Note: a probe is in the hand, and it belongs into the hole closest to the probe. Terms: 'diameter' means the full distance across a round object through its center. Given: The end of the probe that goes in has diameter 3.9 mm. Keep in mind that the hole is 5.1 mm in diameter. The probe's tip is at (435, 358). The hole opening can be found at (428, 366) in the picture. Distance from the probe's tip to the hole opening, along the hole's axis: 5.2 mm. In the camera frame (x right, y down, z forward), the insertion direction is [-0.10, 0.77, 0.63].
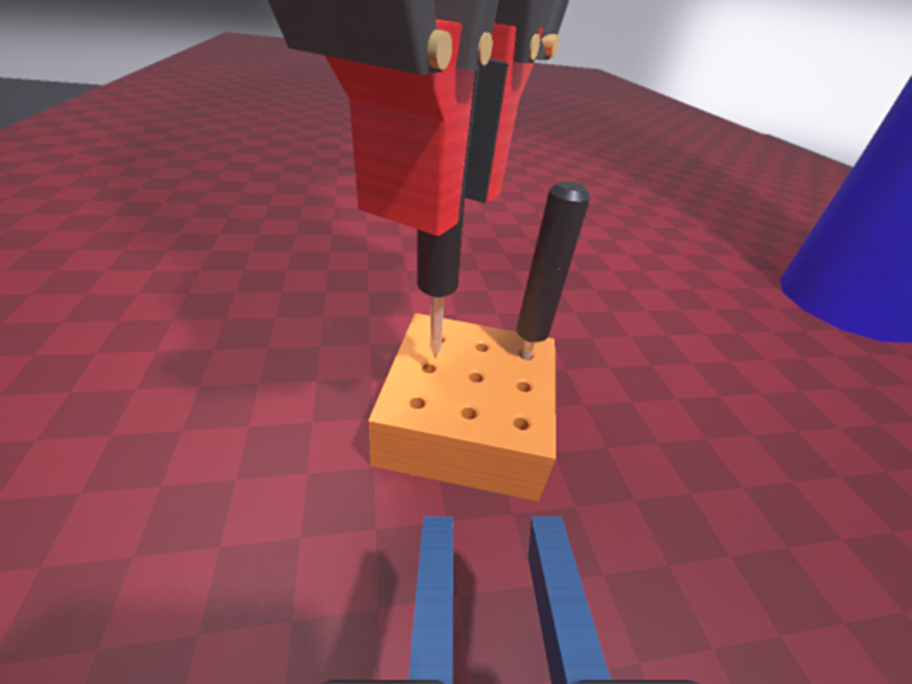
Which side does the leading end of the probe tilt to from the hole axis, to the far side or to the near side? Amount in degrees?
5.1° to the far side
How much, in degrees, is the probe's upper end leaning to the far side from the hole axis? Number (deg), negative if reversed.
-5.1
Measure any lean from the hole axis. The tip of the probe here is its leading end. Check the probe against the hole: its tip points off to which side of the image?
Right
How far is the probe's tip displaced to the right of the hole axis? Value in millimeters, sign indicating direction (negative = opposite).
2.0
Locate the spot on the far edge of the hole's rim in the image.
(429, 361)
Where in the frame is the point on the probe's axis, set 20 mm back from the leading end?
(436, 313)
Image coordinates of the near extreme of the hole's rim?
(428, 371)
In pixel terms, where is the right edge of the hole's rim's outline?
(436, 367)
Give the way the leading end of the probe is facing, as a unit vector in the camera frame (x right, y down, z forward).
[-0.06, 0.71, 0.70]
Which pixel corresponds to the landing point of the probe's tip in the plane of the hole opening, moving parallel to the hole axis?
(434, 369)
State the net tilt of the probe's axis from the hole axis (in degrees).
5.7
